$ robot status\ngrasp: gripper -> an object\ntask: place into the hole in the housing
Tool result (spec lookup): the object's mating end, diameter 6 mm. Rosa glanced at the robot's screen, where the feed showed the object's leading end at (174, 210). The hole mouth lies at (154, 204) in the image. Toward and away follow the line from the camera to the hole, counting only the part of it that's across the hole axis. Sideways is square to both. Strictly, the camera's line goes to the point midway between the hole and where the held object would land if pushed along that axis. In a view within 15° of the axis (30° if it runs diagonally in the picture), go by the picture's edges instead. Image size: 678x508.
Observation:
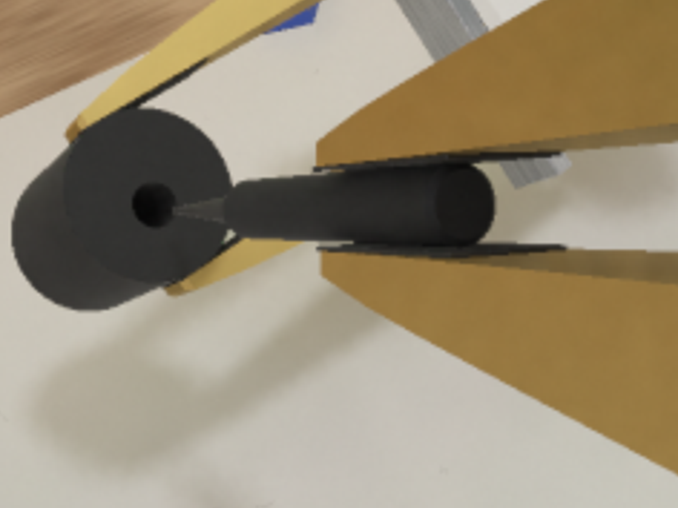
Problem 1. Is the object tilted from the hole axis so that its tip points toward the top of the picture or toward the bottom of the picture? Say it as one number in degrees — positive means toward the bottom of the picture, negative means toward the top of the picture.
-9
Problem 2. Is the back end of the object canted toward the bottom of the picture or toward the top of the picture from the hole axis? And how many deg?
9 degrees down
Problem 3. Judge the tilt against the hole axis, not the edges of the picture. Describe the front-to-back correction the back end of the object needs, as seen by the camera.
Leaning away from the camera
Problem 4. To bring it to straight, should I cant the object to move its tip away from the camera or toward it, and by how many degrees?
Tip toward the camera, 8°
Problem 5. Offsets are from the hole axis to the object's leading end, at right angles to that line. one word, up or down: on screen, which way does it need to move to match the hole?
up
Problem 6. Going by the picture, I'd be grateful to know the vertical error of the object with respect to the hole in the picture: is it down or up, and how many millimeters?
Down, 3 mm
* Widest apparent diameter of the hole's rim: 47 px
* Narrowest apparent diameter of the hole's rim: 44 px
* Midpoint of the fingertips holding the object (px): (364, 206)
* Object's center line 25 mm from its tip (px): (215, 210)
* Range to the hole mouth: 24.5 cm
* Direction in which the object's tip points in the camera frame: [-0.44, 0.07, 0.90]
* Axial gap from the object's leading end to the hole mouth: 9 mm
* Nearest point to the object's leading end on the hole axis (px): (170, 195)
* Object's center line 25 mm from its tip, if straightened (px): (220, 183)
